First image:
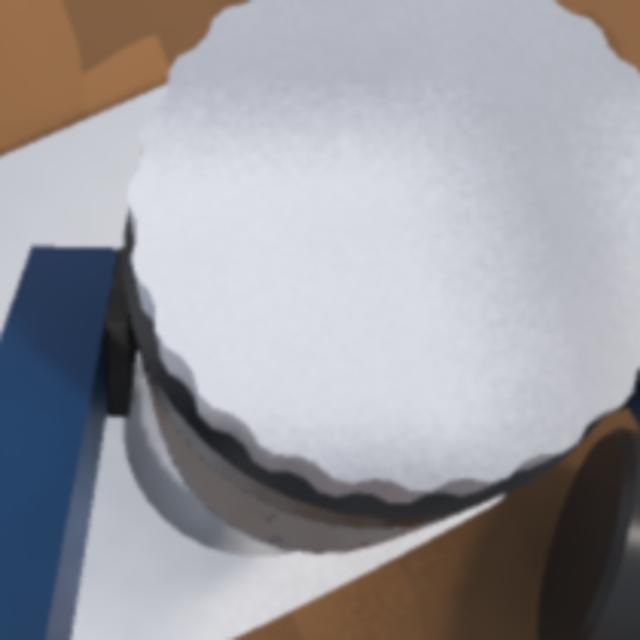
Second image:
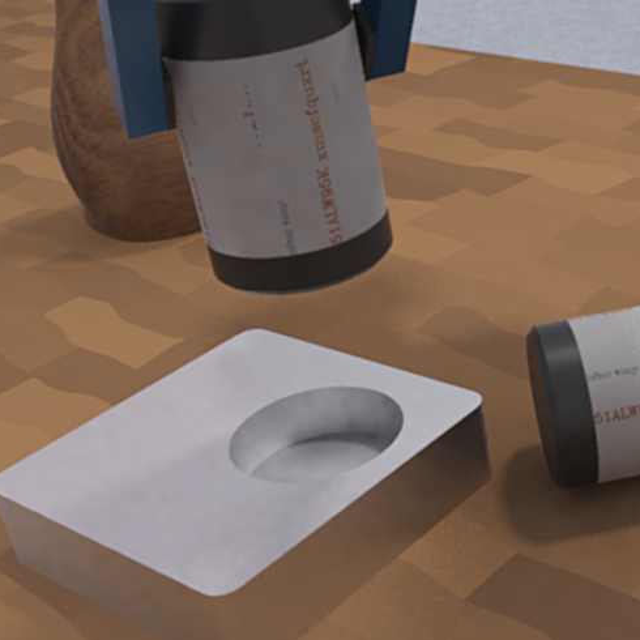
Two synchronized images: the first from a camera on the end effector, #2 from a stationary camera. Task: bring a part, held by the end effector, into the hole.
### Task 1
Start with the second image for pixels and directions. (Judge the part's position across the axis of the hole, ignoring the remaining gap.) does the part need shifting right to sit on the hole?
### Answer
no
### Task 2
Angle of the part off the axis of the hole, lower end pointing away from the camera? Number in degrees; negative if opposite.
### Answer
0
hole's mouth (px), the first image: (259, 422)
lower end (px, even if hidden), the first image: (323, 389)
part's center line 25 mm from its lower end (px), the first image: (339, 358)
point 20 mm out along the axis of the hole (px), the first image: (264, 406)
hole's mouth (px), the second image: (316, 431)
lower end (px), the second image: (305, 257)
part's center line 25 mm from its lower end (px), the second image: (286, 175)
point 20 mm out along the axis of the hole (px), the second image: (303, 375)
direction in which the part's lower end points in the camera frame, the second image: [0.11, 0.86, 0.50]
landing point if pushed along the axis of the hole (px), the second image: (342, 428)
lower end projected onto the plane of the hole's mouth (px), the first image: (297, 438)
